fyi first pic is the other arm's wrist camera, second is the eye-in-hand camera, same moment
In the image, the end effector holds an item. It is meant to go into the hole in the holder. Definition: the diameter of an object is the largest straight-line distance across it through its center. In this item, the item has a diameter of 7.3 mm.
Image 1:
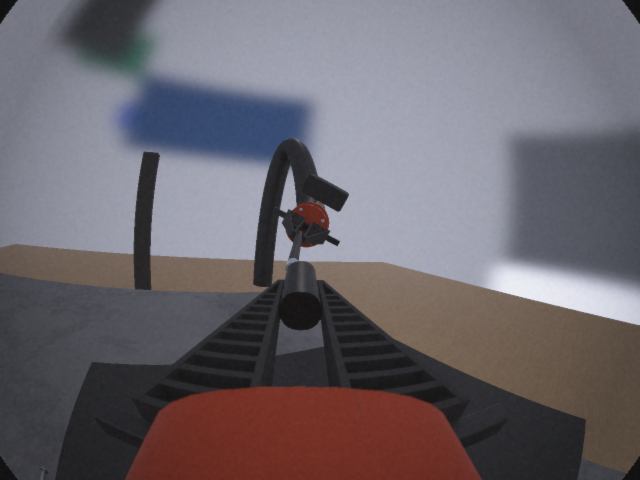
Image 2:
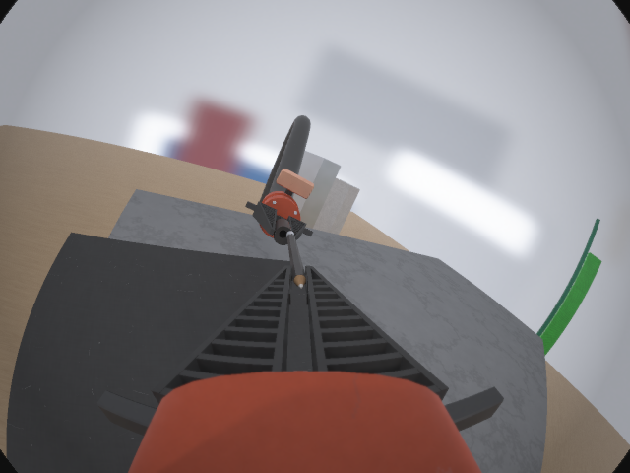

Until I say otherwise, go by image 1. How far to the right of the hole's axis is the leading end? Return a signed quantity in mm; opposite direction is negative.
-7
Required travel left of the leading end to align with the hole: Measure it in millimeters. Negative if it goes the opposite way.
-7
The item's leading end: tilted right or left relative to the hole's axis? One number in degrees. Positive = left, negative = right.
+2
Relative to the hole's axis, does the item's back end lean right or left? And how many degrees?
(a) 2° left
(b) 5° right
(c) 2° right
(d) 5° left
c
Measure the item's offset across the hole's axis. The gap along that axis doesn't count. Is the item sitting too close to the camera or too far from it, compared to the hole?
Too close
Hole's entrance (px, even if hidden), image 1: (302, 274)
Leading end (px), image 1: (291, 269)
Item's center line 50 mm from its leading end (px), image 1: (296, 248)
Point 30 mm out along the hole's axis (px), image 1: (302, 259)
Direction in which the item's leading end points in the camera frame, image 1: [0.04, 0.21, -0.98]
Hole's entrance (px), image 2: (283, 234)
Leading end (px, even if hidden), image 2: (290, 234)
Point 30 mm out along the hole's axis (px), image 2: (284, 242)
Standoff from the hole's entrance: 0 mm
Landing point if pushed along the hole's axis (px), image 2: (290, 234)
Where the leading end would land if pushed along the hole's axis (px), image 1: (291, 269)
